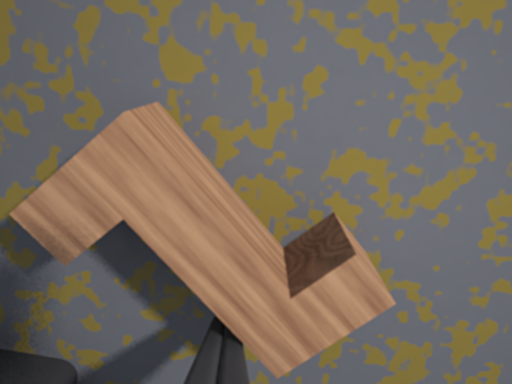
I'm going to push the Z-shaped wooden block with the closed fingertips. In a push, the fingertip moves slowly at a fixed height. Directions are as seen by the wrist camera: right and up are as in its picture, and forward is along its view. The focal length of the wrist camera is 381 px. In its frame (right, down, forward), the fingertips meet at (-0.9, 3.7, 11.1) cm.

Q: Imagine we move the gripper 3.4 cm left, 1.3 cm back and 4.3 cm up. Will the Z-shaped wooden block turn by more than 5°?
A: Yes
